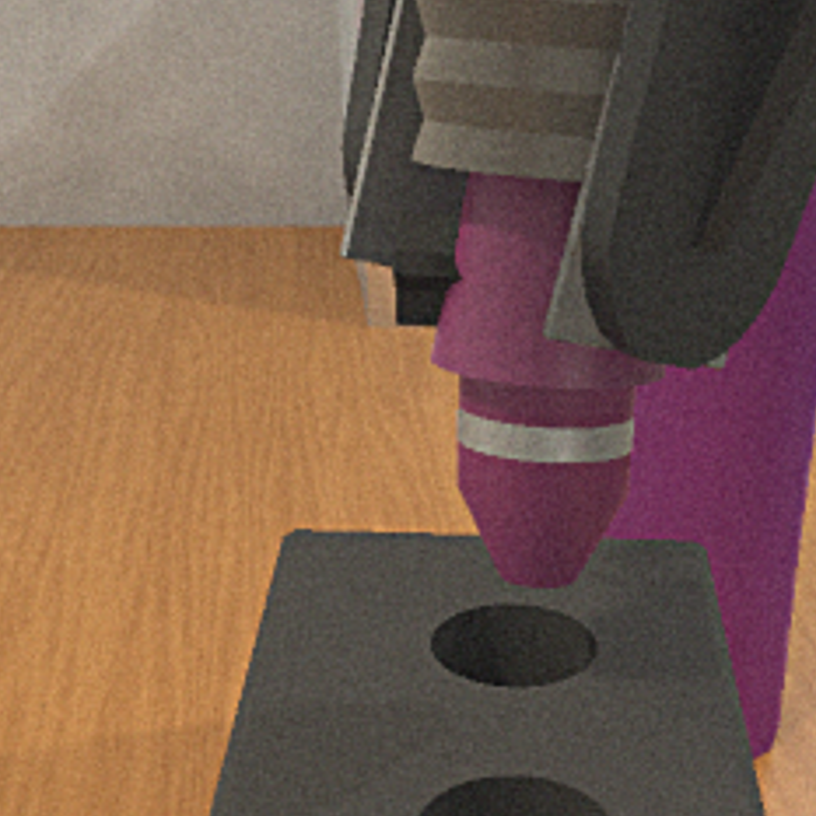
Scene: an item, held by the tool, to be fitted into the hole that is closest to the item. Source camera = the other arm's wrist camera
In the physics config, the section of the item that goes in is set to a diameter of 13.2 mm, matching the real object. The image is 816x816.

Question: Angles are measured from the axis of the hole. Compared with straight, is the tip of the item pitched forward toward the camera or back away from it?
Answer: The tip is pitched forward toward the camera.
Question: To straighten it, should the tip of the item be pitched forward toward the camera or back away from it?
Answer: The tip should be pitched back away from the camera.
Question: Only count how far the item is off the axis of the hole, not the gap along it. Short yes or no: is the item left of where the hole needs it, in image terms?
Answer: No
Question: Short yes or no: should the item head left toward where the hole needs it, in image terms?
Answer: Yes
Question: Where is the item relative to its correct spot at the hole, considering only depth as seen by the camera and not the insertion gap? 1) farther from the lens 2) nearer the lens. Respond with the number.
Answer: 2
